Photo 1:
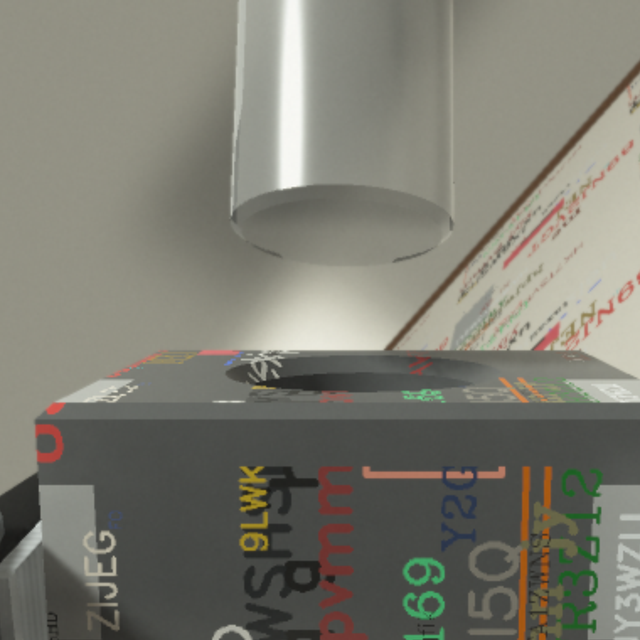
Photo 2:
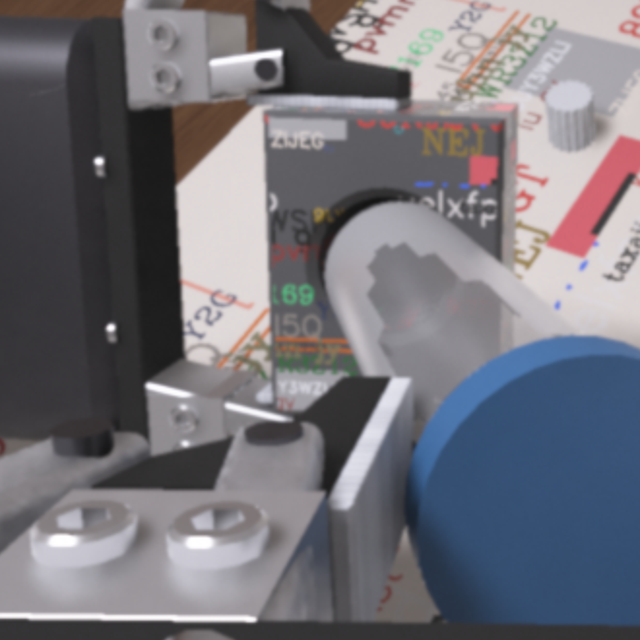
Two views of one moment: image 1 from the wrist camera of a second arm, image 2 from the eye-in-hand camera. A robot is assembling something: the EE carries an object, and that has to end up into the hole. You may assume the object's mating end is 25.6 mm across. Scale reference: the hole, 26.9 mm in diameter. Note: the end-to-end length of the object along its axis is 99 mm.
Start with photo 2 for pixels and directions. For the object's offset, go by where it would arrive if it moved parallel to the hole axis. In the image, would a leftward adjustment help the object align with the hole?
Yes
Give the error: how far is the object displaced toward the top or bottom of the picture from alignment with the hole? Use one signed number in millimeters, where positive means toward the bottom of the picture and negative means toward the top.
-2 mm
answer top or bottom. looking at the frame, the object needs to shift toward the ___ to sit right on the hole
bottom
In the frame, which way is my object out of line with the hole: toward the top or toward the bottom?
top
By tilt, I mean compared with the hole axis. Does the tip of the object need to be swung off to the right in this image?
Yes.
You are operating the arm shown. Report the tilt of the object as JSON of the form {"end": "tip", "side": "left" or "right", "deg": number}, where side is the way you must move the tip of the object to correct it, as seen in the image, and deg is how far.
{"end": "tip", "side": "right", "deg": 19}
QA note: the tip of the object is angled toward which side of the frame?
Left
